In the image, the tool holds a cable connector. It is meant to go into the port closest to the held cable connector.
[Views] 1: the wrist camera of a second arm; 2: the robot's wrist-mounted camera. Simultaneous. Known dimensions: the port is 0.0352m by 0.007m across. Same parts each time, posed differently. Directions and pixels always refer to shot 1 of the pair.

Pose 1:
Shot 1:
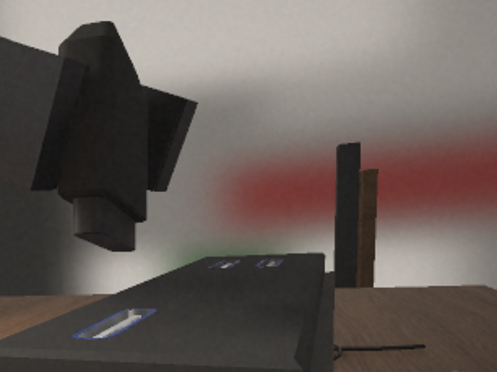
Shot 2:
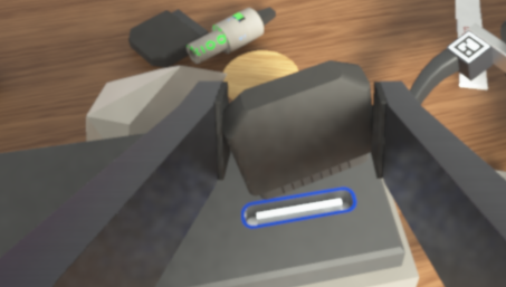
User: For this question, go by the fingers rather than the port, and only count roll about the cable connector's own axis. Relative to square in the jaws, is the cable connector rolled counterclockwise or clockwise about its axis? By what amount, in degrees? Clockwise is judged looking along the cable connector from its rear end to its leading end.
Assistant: counterclockwise, 18°

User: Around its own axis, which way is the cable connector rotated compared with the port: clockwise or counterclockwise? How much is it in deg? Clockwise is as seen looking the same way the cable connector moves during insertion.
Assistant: counterclockwise, 8°

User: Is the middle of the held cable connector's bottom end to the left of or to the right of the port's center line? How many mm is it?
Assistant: left, 1.5 mm

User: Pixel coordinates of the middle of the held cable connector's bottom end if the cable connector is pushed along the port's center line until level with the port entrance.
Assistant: (112, 325)

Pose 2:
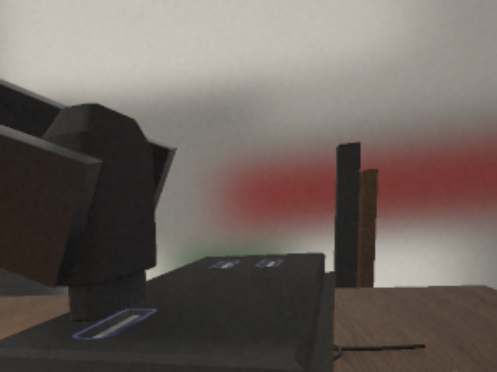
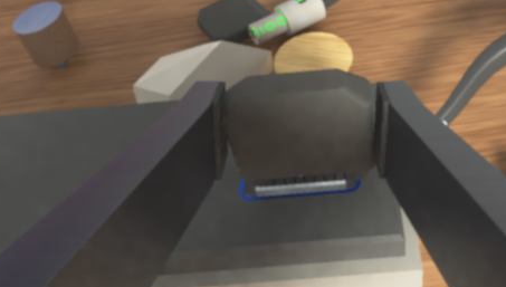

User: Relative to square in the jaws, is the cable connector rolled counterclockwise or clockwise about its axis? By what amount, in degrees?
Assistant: 0°

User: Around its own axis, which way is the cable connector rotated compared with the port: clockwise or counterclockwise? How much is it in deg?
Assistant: 0°

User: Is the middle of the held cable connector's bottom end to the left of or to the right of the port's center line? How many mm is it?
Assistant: left, 1.3 mm

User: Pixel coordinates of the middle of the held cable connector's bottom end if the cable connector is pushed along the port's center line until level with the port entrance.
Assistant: (113, 325)

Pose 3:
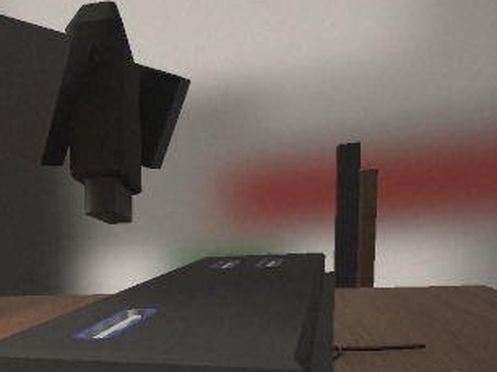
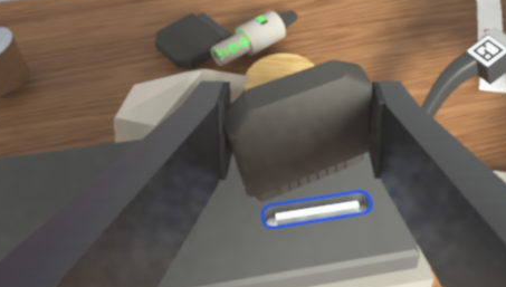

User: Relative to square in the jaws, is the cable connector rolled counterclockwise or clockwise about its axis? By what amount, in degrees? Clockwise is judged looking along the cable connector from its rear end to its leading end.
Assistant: counterclockwise, 21°

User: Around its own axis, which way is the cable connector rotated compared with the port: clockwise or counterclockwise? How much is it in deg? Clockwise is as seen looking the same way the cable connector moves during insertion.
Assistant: counterclockwise, 13°

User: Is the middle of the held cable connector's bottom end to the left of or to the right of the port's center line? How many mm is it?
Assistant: left, 0.4 mm

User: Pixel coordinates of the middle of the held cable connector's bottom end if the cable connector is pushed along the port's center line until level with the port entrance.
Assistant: (116, 320)
